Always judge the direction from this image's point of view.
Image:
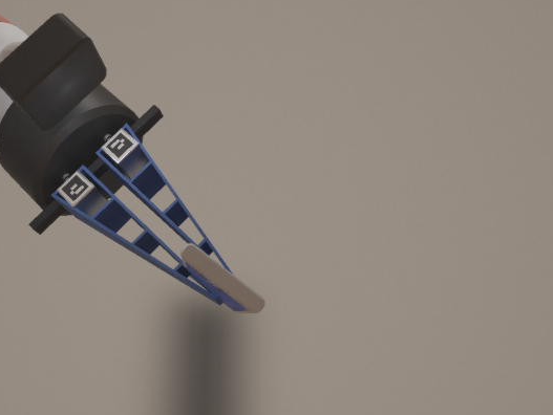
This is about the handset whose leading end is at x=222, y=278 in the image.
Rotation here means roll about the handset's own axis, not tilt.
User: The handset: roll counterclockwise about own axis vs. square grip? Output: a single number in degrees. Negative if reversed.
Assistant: +7
